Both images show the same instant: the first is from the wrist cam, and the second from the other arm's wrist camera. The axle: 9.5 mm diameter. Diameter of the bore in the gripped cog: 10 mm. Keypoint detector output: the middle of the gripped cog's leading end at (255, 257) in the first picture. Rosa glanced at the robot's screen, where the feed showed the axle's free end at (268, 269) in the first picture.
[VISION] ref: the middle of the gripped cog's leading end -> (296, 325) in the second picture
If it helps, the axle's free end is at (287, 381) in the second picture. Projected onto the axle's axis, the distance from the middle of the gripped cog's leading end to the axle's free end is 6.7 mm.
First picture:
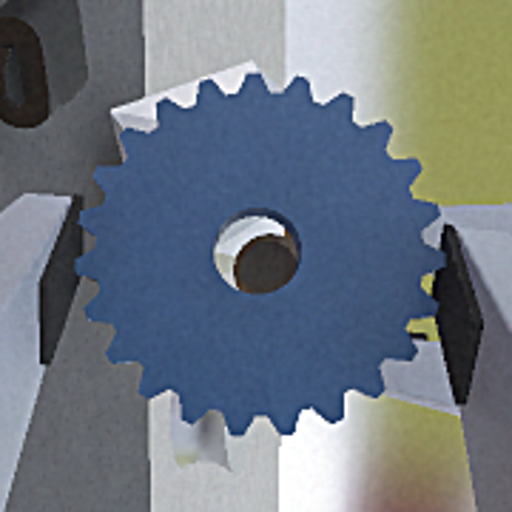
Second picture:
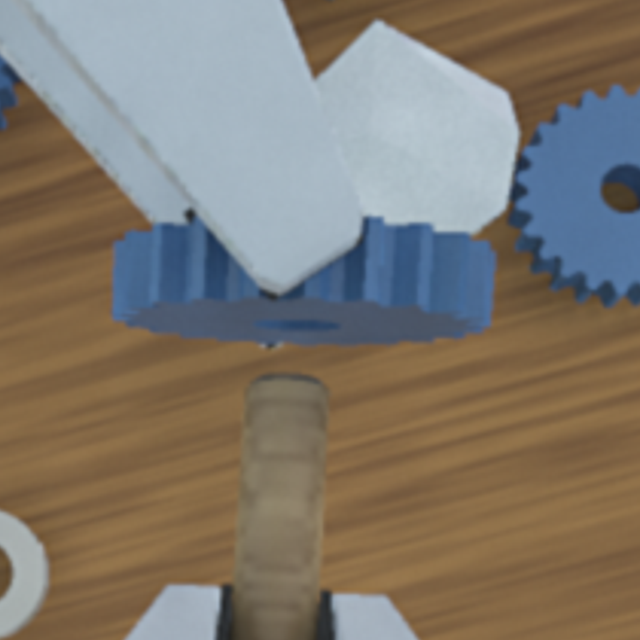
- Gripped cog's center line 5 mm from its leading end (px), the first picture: (256, 253)
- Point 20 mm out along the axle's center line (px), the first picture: (240, 249)
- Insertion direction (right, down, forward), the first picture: [0.27, 0.15, 0.95]
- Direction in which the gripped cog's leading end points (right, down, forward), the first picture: [0.08, 0.14, 0.99]
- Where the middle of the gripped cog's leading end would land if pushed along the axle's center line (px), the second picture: (293, 383)
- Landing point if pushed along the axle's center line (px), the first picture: (264, 263)
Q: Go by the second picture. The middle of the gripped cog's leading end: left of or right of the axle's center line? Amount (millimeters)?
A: Right, 0.7 mm
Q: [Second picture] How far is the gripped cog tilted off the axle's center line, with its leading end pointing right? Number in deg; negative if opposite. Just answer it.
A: 0
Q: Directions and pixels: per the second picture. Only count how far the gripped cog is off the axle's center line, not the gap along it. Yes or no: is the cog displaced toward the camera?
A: No
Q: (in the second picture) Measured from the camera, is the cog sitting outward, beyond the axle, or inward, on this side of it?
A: Outward
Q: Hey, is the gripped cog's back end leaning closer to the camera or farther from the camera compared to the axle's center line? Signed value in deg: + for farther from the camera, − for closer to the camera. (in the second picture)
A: -11
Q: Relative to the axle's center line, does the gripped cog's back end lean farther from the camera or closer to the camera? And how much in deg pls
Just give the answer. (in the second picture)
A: Closer, 11°
